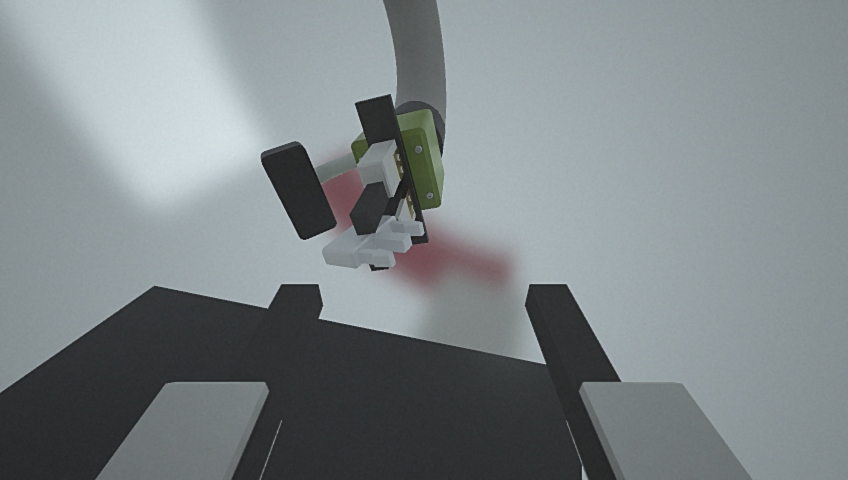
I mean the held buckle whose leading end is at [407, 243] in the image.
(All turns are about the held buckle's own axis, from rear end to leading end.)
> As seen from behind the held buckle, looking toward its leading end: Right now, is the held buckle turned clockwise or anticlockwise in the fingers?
anticlockwise
